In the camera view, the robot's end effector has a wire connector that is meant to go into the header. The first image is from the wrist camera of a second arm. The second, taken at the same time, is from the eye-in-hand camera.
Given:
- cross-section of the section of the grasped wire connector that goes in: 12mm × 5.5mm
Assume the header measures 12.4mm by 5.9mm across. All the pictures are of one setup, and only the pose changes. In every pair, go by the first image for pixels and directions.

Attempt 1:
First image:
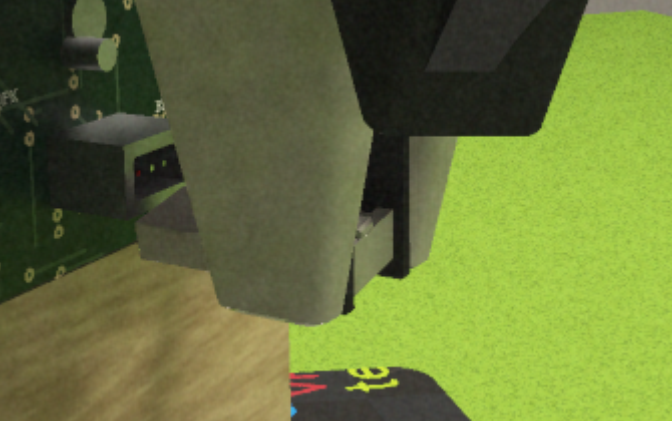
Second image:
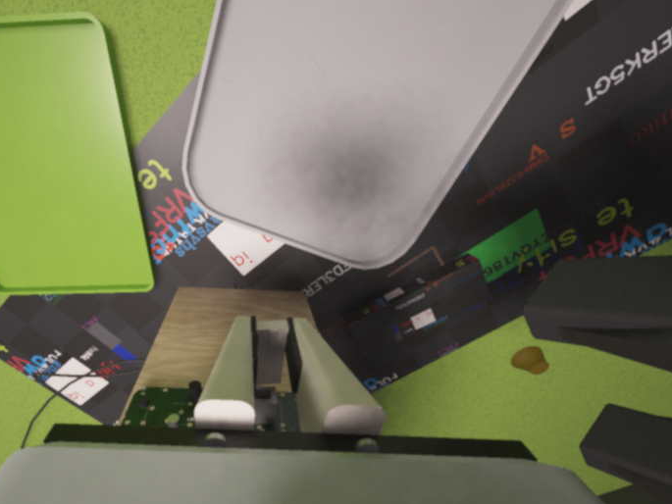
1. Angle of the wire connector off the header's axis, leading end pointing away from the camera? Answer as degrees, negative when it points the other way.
0
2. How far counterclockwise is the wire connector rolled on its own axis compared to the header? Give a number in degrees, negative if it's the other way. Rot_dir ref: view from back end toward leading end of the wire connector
+10
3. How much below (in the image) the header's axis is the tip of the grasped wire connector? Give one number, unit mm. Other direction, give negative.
+6.9
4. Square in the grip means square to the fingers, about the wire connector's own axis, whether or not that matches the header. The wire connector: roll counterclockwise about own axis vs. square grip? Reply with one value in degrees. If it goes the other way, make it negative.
+10
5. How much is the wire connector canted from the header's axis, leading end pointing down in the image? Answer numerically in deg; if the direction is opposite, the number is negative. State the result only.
0
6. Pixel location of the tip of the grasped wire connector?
(161, 221)
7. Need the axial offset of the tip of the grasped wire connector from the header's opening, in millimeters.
2.5 mm

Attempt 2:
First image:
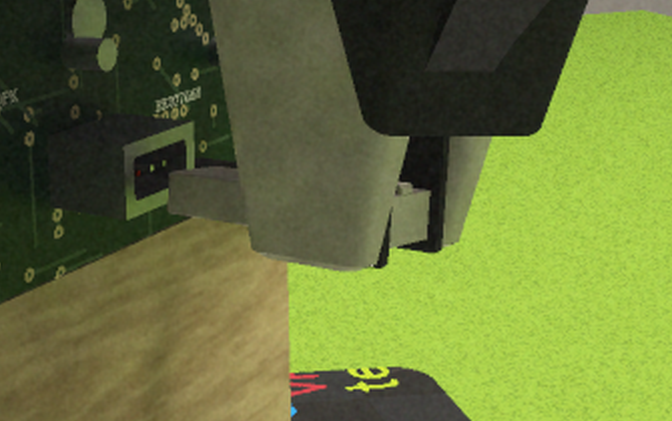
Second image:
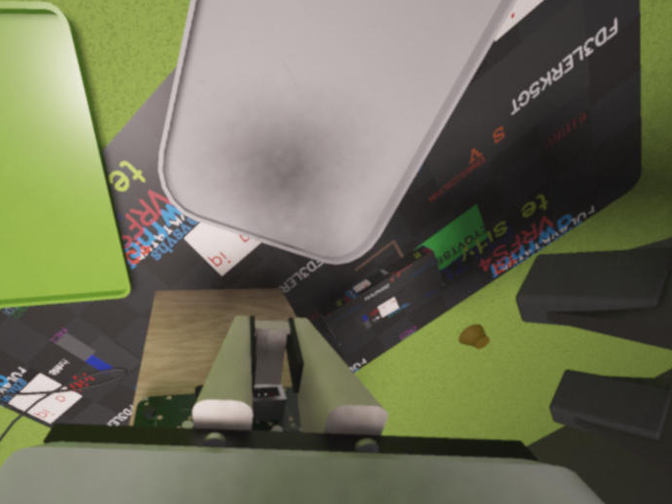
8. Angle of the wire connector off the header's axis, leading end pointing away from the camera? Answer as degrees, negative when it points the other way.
-1
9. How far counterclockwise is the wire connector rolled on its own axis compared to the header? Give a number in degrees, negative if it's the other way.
-9
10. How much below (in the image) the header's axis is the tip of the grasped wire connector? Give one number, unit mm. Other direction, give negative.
+2.0
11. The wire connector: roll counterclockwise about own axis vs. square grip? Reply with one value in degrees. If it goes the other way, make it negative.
0
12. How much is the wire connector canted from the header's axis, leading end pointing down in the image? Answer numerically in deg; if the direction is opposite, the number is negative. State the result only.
0
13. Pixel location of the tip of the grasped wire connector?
(191, 188)
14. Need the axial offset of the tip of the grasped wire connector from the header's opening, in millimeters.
5.0 mm
